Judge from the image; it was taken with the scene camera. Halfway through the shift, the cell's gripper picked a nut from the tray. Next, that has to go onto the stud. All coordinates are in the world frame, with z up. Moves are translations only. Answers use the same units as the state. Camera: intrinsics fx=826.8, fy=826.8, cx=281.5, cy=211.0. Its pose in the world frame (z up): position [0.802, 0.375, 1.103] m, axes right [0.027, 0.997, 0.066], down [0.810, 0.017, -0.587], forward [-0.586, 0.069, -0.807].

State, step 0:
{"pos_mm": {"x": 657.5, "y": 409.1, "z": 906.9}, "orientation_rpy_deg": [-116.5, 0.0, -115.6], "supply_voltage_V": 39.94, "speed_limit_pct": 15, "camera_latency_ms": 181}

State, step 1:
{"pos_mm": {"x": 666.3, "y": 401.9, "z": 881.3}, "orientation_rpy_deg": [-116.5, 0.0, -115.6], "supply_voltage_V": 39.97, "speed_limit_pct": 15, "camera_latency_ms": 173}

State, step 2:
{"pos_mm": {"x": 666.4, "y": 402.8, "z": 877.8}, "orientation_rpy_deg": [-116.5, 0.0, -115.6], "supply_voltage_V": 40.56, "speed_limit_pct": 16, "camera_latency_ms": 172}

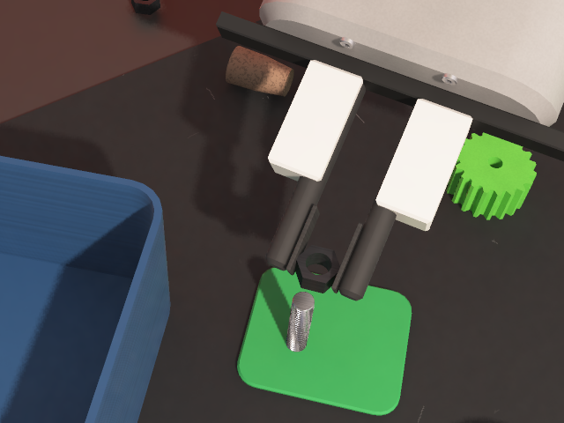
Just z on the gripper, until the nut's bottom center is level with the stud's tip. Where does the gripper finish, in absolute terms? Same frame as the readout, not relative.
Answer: {"x": 666.4, "y": 402.8, "z": 858.8}
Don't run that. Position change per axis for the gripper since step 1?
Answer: {"x": 0.1, "y": 0.9, "z": -3.5}
